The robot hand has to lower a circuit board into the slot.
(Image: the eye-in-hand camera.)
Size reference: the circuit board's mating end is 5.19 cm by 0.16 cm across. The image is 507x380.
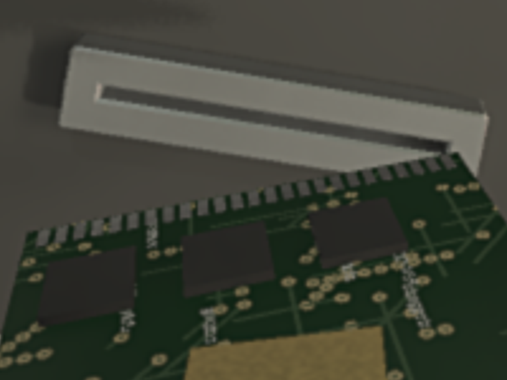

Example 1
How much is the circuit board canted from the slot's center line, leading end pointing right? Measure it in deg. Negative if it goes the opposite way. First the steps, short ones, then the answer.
Leading end at (252, 195)
20 mm back along its center line: (269, 286)
If it were straight, that would be at (238, 294)
The difference has a component of 30.3 px right
At about 9.88 px/mm, that's 30.3 / 9.88 = 3.1 mm
Its rear end leans asin(3.1 / 20) = 9° that way, so its leading end points left
=> -9

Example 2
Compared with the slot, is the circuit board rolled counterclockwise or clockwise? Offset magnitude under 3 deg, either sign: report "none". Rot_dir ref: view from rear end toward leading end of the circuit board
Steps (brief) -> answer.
Across its leading end, its midline runs from (33, 237) to (453, 157)
Matched to the slot, that would run from (35, 177) to (450, 212)
So it's rolled about 16° counterclockwise
=> counterclockwise

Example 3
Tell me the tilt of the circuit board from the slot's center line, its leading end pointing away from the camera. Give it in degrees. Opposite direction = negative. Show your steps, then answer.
If it were straight, the circuit board would be seen about 28° from end-on
It's seen about 26° from end-on
Its rear end leans 28 - 26 = 2° towards the camera, so its leading end points away from the camera
=> 2

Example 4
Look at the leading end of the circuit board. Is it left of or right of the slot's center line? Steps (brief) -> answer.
Leading end at (252, 195), slot at (275, 121)
Gap along the axis ≈ 27.5 mm
Pushed straight in, it lands at (265, 102)
Its miss has a component of 12.2 px left
Scale that way ≈ 6.77 px/mm
Offset = 12.2 / 6.77 = 1.8 mm
=> left

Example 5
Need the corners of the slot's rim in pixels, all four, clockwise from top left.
(102, 87), (446, 143), (444, 155), (100, 99)

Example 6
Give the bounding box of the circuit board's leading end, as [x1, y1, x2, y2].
[33, 151, 453, 243]

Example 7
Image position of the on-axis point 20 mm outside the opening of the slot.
(267, 188)
